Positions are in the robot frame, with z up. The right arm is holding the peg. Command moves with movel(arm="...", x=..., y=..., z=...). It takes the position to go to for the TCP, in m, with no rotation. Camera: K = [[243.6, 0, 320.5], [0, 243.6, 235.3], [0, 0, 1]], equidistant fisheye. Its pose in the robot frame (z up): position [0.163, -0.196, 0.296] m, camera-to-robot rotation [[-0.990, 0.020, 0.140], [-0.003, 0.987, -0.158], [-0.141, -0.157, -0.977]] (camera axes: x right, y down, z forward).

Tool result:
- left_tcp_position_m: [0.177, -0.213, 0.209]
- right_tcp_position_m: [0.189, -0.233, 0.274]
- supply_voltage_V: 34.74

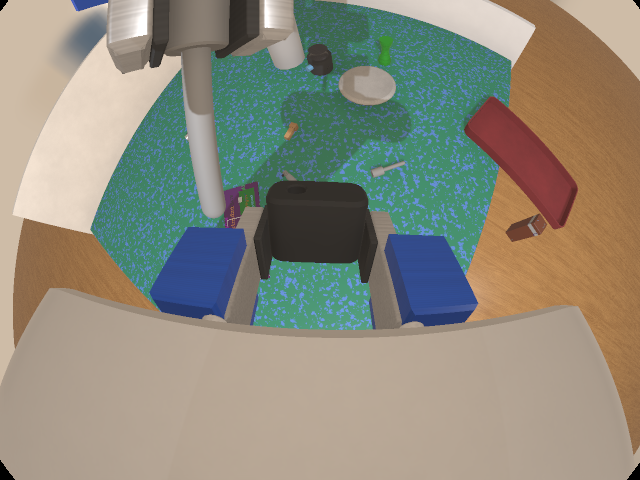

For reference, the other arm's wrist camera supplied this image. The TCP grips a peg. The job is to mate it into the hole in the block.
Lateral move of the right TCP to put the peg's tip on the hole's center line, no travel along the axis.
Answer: movel(arm="right", x=0.175, y=-0.250, z=0.254)
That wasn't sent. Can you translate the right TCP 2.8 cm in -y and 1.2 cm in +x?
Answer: movel(arm="right", x=0.201, y=-0.261, z=0.274)
